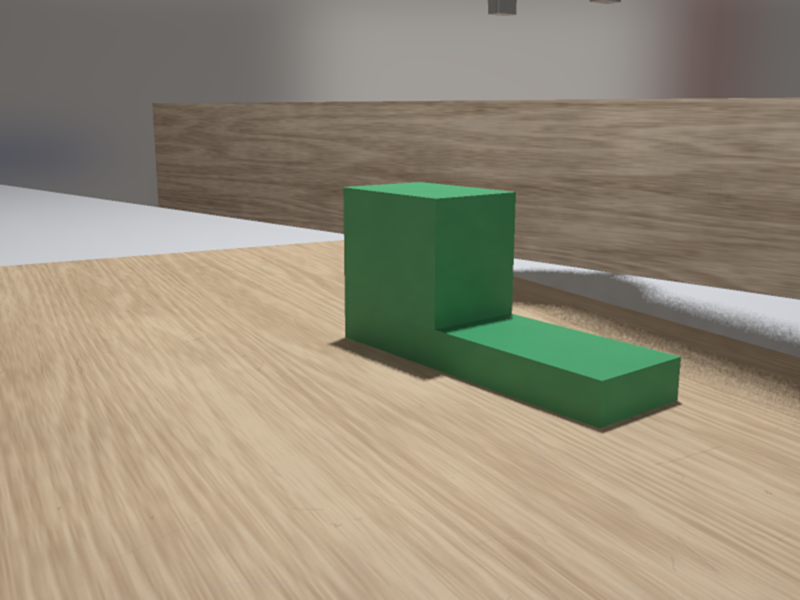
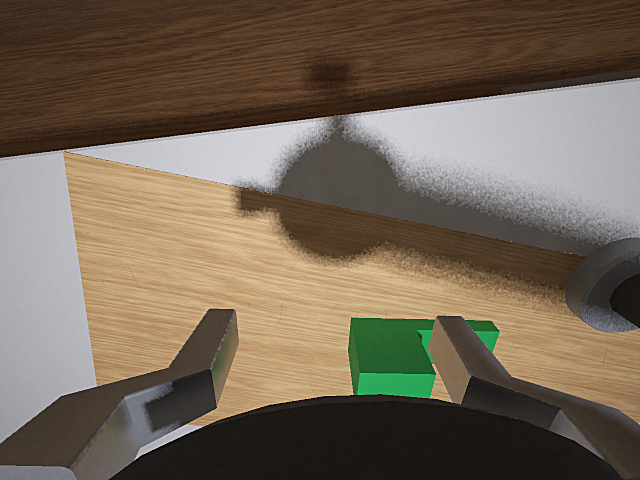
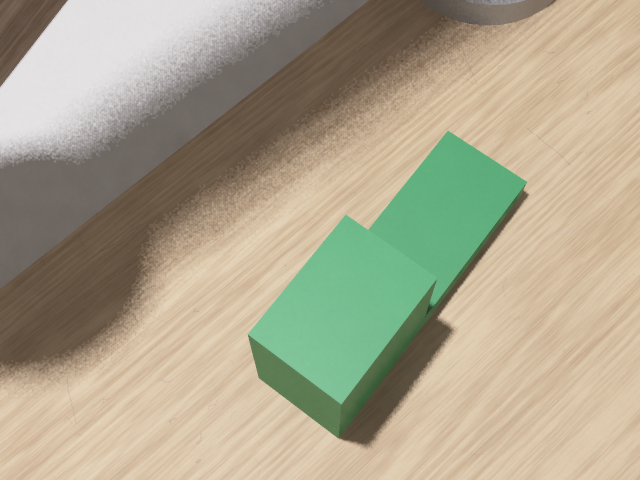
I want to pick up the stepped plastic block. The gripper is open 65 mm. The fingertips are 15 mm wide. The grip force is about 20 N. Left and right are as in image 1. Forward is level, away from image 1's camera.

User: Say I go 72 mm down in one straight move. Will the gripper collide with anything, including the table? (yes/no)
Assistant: no
